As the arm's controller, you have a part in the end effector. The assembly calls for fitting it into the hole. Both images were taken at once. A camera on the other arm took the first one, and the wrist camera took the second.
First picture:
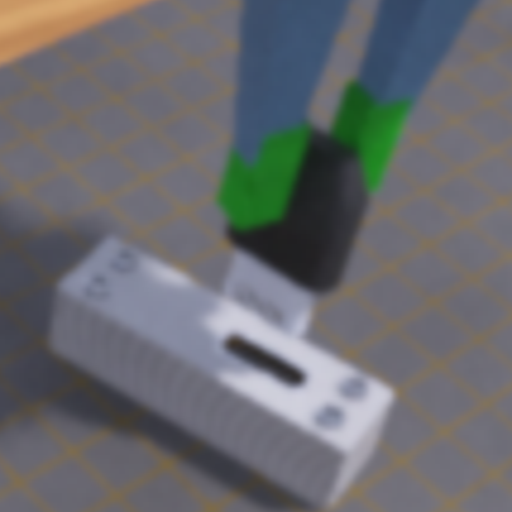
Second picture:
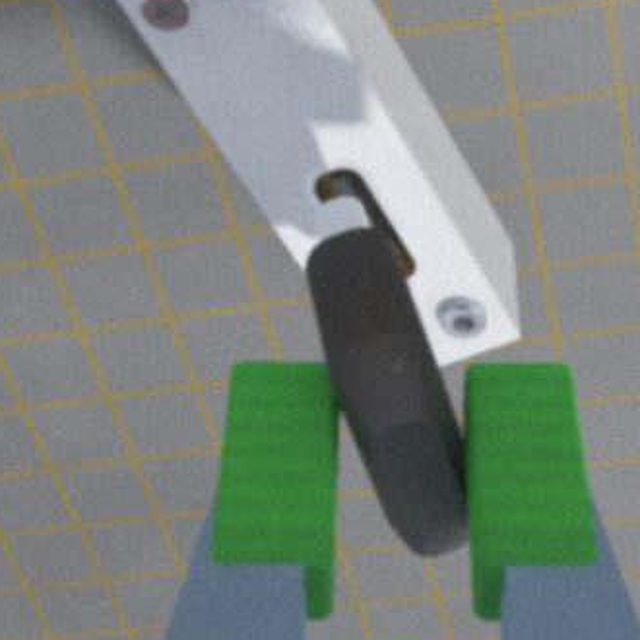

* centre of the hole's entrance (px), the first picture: (264, 360)
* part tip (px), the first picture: (263, 312)
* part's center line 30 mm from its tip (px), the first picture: (317, 151)
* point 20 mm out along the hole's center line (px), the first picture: (288, 274)
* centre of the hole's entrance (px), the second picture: (366, 227)
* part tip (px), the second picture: (357, 262)
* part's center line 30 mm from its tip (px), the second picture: (418, 472)
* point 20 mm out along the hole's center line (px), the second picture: (358, 368)
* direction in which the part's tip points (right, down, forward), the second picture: [-0.17, -0.45, 0.88]
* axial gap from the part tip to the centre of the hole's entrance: 9 mm
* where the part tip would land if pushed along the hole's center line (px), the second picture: (361, 204)
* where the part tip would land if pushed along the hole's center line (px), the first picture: (252, 349)
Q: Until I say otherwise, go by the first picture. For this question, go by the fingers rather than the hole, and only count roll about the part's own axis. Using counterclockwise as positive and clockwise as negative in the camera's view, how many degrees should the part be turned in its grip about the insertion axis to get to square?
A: -18°
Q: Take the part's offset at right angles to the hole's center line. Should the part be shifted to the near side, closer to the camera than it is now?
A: Yes
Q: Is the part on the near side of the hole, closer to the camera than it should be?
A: No
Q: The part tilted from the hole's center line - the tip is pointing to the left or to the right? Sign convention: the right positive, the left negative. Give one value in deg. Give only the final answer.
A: -3
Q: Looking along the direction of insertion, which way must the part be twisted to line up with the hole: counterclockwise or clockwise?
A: counterclockwise
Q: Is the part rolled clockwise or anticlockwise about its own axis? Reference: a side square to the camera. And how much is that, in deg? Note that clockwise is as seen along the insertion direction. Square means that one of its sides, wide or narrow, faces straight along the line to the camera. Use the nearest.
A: clockwise, 28°
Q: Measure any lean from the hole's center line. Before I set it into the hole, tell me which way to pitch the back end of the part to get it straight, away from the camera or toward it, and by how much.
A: Toward the camera by 13°
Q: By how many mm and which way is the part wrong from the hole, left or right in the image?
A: 2 mm left
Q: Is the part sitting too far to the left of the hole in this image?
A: Yes
